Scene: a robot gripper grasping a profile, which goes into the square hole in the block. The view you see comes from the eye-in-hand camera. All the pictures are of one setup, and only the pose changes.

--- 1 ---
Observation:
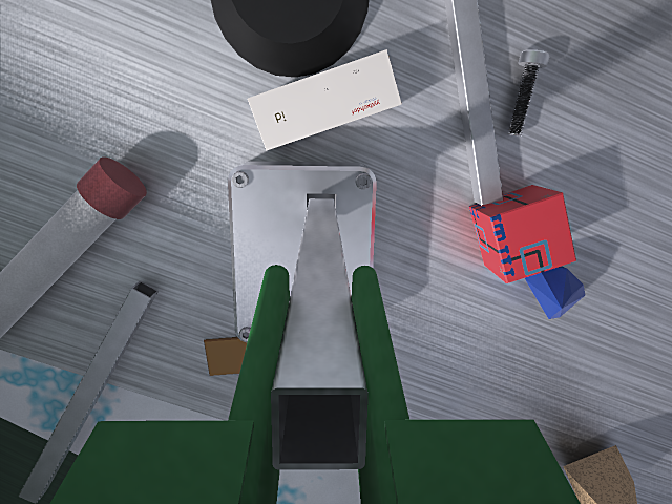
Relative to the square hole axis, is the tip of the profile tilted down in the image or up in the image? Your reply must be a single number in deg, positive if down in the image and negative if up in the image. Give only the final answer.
0
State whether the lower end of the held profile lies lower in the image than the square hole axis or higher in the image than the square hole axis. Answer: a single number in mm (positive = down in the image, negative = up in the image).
+0.4
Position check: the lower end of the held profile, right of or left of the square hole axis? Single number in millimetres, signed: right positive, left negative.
0.0
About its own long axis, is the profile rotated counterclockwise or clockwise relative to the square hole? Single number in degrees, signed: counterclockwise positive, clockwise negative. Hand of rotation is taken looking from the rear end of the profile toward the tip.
0

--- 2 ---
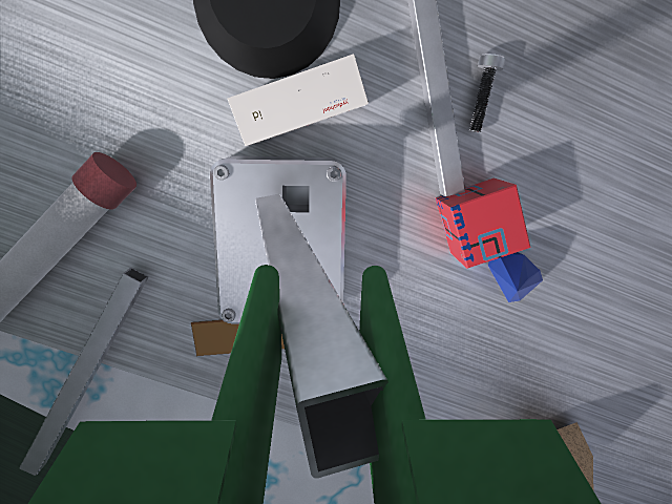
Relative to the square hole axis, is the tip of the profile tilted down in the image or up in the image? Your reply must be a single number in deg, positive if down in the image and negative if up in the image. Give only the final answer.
0
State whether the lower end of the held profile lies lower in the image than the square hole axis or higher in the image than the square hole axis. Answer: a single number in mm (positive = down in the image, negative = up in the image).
0.0
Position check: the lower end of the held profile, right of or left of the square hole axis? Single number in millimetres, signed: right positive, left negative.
-8.6
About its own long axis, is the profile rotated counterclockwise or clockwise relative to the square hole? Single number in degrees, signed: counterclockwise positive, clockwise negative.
+10

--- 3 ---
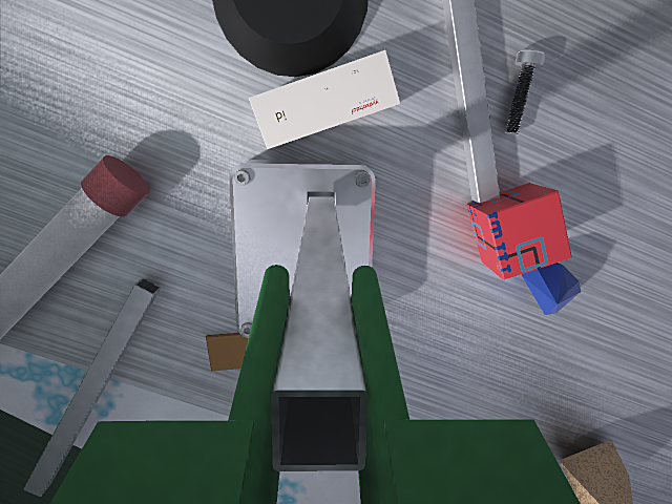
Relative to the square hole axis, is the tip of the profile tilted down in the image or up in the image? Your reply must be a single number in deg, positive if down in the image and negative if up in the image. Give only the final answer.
0
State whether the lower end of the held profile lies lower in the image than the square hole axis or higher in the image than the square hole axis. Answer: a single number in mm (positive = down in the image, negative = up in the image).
0.0
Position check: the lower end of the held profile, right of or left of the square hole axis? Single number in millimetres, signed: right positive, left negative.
0.0
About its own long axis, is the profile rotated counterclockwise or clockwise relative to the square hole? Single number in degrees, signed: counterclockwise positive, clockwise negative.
0

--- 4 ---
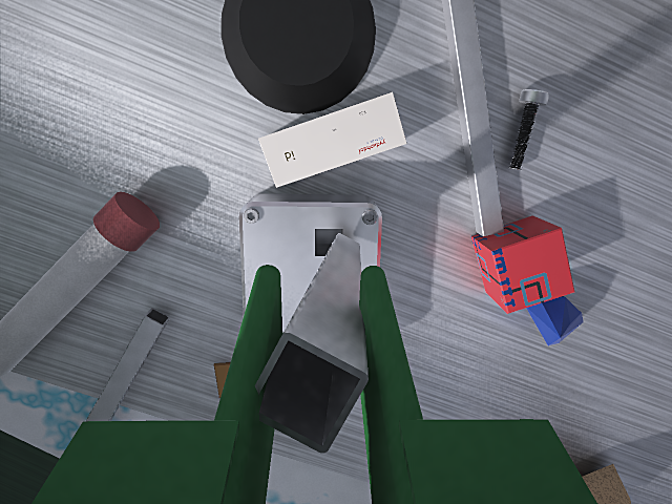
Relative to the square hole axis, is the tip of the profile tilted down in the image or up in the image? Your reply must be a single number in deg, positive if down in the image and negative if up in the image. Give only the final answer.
+9
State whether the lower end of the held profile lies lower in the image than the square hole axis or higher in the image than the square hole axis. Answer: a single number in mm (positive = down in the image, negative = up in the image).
+0.5
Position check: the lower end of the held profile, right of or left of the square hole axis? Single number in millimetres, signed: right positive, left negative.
+5.6
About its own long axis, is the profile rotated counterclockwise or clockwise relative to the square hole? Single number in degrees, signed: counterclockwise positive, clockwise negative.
-27

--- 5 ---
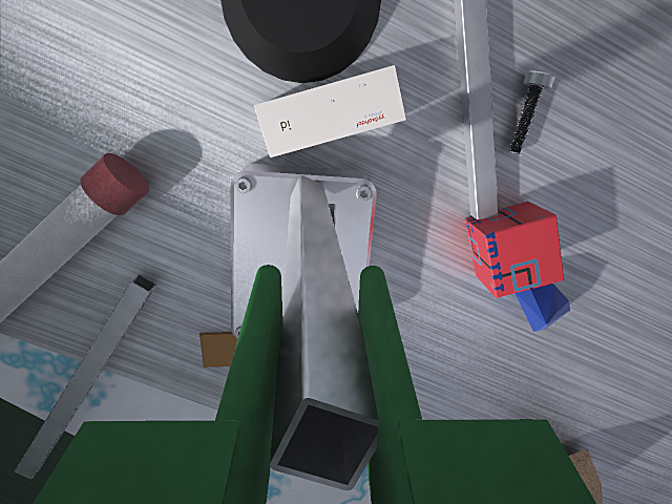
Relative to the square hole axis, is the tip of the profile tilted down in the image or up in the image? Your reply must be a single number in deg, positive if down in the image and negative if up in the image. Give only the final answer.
-1
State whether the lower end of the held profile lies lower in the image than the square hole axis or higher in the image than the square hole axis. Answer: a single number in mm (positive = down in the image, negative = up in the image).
-12.0
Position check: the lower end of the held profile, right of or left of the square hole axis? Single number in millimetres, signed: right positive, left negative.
-5.4
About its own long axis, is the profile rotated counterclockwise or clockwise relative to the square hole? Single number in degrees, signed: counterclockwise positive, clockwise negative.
-20
